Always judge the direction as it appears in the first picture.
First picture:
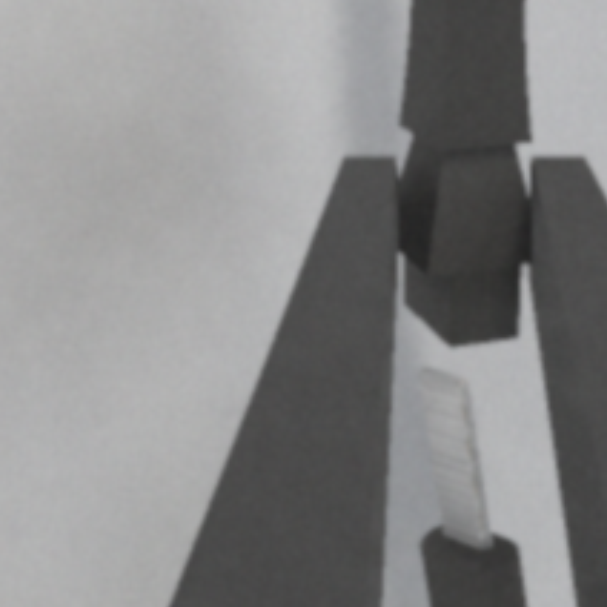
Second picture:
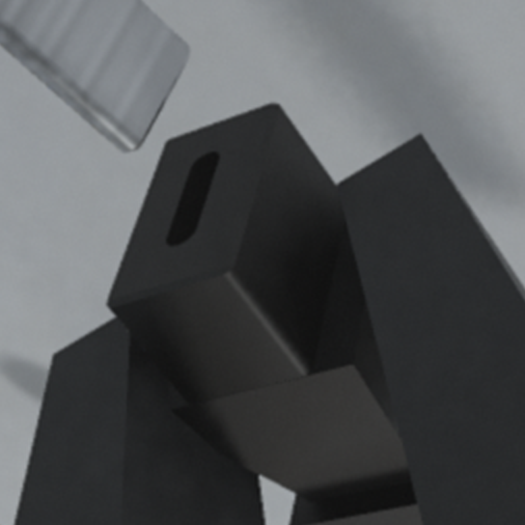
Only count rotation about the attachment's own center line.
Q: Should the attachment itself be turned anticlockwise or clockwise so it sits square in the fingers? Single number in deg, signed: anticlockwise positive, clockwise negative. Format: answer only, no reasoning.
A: -22
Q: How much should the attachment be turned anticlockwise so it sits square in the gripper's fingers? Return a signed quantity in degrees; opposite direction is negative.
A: -22
